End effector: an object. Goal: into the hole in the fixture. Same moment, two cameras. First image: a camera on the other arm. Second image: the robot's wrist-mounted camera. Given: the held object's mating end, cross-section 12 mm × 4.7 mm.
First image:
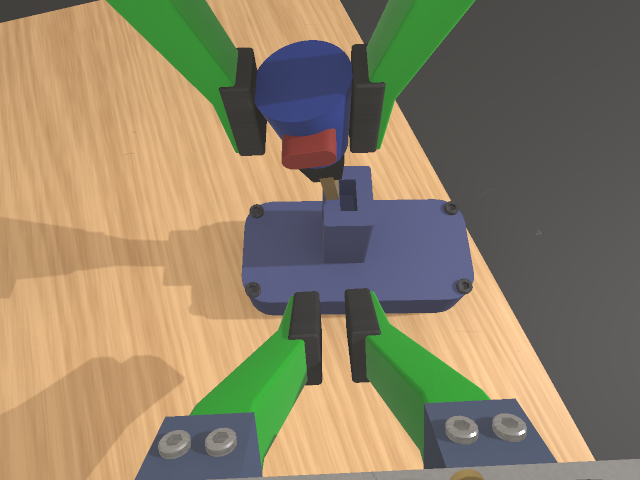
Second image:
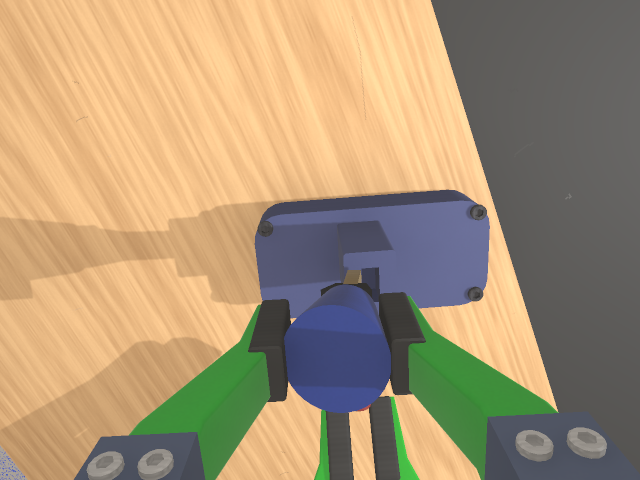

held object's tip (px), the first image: (332, 187)
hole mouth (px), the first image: (348, 195)
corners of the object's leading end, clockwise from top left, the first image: (326, 175), (338, 173), (339, 199), (327, 200)
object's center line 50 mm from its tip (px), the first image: (302, 84)
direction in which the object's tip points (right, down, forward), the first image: [0.19, 0.45, 0.87]
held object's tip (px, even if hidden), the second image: (355, 285)
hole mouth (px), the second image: (370, 285)
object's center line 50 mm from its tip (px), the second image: (336, 356)
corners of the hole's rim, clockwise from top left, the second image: (361, 268), (378, 267), (380, 301), (362, 303)
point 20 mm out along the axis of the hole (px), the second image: (378, 310)
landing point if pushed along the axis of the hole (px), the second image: (354, 281)
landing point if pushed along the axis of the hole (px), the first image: (332, 191)

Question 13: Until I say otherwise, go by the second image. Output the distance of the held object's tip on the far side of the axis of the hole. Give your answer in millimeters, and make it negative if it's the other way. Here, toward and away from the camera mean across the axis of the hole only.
-3.0

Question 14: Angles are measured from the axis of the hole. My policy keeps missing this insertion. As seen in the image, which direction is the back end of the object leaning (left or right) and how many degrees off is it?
Left, 10 degrees

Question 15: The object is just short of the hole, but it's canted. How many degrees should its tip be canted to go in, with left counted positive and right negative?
+10°

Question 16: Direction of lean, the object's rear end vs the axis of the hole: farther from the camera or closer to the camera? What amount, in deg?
closer, 5°

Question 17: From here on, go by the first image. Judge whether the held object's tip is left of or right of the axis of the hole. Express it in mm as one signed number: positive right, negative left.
-6.0

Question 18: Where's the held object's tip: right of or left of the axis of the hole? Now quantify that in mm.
left, 6.0 mm

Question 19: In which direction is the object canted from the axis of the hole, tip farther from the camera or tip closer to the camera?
closer

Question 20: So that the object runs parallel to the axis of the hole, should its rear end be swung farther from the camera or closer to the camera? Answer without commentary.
closer

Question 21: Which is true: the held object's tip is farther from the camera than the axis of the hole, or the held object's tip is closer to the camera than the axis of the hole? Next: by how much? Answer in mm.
farther, 1.2 mm

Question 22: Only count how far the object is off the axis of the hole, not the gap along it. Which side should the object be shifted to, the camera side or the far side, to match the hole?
The camera side, 1.2 mm.
